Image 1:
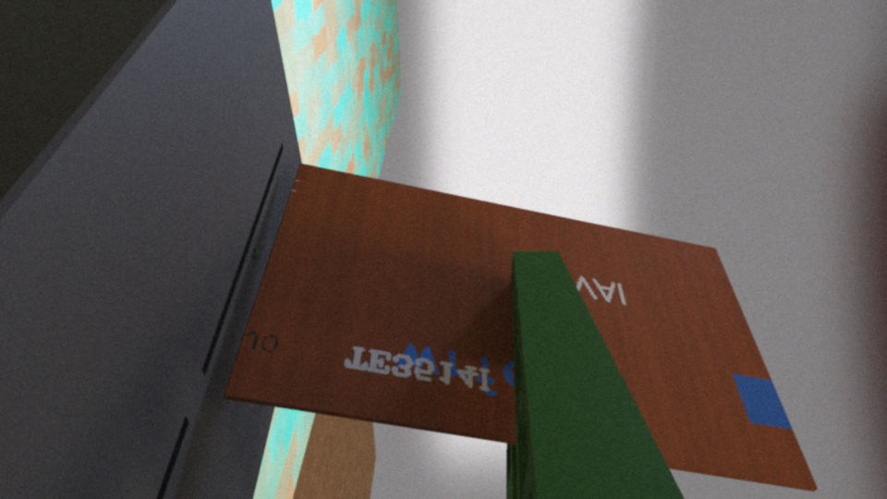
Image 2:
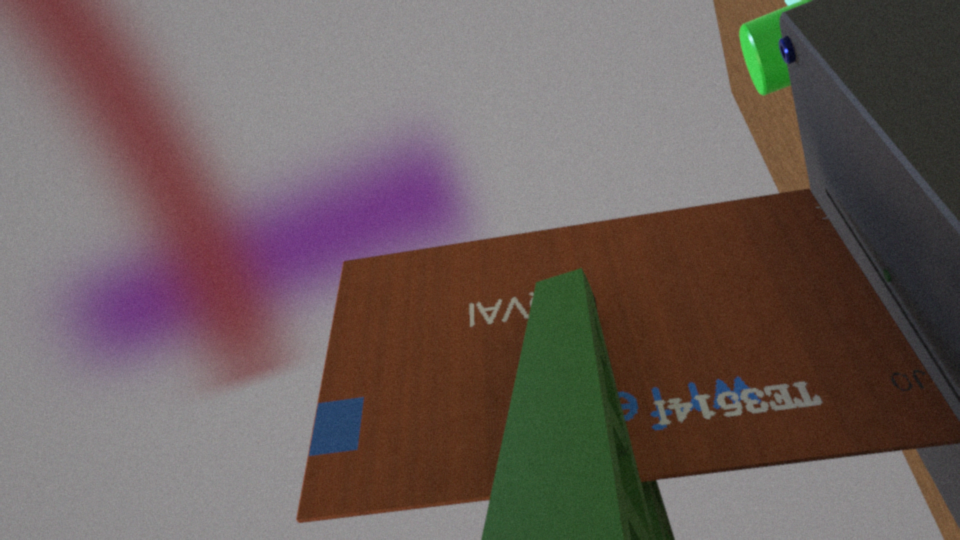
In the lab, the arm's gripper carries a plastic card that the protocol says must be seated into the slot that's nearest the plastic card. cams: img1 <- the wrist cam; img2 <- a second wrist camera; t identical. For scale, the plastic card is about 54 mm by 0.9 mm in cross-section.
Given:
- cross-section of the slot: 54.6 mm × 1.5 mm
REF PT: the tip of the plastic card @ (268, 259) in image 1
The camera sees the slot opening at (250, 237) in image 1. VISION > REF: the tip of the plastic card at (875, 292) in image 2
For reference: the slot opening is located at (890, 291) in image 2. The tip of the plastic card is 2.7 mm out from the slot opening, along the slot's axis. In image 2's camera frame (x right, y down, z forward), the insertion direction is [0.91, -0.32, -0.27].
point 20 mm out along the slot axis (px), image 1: (375, 236)
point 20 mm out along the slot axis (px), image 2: (758, 329)
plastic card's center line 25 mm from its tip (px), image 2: (706, 315)
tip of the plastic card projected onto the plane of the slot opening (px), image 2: (894, 286)
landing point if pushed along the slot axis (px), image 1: (251, 259)
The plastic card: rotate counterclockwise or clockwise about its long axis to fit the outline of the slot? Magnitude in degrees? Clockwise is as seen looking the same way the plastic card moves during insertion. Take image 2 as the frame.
0°
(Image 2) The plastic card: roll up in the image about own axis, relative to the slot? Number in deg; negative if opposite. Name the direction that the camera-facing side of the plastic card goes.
0
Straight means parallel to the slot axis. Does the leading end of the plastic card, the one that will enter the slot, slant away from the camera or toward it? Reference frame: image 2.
away
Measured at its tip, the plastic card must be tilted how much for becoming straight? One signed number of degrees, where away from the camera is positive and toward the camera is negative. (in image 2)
-12°
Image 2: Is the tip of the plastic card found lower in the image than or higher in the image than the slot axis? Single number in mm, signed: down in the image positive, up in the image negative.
-1
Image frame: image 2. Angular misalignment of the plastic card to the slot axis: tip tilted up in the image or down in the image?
down
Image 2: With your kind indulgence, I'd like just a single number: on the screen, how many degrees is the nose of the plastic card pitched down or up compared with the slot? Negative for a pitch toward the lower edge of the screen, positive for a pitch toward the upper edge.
-9°
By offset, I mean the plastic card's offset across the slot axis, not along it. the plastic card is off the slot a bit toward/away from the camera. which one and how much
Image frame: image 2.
toward, 4 mm
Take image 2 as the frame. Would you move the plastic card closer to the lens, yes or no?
No
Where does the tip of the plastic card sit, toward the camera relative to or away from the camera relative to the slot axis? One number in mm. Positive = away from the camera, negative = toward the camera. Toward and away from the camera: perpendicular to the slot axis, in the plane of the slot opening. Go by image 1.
0
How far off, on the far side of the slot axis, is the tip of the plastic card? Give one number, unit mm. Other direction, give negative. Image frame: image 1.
0
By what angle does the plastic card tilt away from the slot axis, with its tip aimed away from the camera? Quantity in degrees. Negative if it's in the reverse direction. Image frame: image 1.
-9
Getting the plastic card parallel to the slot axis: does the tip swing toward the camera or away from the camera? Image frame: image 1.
away
